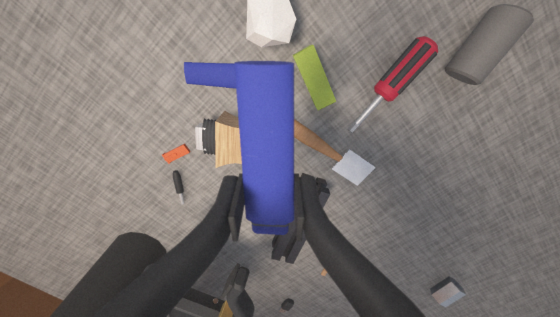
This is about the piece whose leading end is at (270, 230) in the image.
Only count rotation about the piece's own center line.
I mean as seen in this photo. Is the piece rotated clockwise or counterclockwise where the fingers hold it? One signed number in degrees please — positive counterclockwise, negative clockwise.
-3

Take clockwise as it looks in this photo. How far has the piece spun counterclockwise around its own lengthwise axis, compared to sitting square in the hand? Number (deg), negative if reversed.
-3

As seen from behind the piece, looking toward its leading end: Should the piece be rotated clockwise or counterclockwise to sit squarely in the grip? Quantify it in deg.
counterclockwise, 3 degrees
